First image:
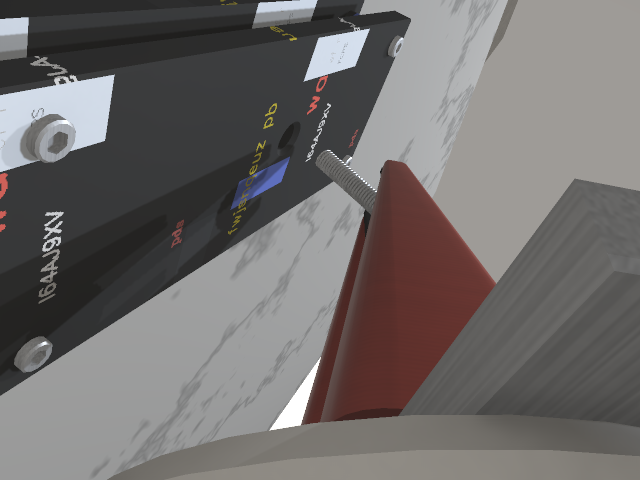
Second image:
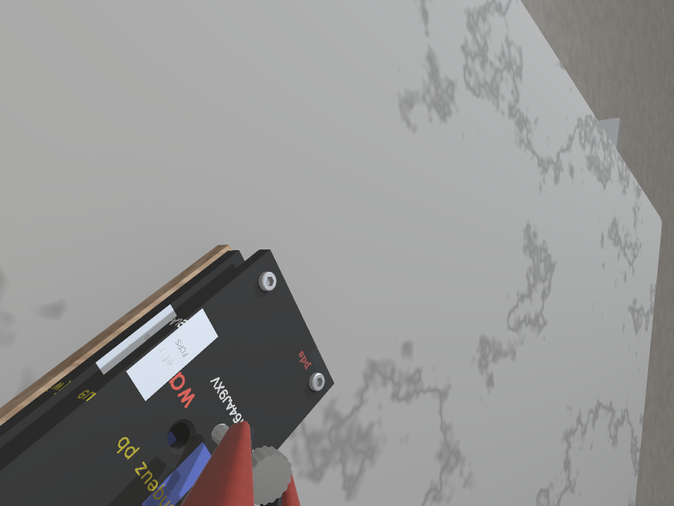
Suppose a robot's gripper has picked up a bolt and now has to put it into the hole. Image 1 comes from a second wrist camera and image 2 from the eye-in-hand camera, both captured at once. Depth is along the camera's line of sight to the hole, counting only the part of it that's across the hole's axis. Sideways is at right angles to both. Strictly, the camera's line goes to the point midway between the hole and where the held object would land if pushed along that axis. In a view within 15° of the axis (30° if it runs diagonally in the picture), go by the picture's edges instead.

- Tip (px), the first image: (322, 157)
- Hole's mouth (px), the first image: (289, 138)
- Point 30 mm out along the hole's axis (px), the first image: (431, 224)
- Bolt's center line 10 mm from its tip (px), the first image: (358, 189)
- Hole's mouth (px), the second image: (181, 436)
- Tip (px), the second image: (219, 432)
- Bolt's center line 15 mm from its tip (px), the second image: (253, 464)
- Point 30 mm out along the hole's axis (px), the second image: (278, 470)
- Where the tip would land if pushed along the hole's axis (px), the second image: (204, 427)
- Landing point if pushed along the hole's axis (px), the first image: (299, 143)
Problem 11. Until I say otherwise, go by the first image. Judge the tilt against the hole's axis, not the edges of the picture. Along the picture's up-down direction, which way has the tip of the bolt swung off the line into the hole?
Upward
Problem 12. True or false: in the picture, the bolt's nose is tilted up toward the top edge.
True
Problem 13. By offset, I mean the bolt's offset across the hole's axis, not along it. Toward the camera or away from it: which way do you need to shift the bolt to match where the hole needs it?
Toward
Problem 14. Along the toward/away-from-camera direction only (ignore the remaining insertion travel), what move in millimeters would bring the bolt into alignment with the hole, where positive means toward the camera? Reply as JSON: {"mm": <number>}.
{"mm": 5.7}
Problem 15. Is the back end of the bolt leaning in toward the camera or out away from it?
toward
